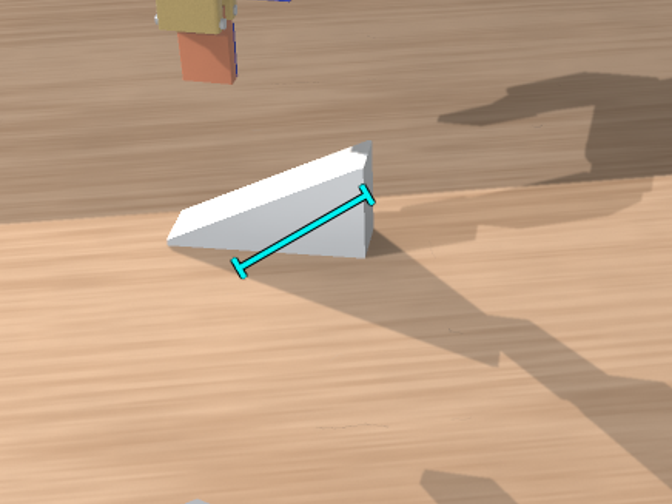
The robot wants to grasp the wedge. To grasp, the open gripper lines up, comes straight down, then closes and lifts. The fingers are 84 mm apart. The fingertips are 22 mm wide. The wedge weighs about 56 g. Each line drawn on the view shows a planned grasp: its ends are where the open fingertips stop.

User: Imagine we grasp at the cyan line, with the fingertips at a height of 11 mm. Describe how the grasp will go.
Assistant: It's held firmly, and lifts cleanly.
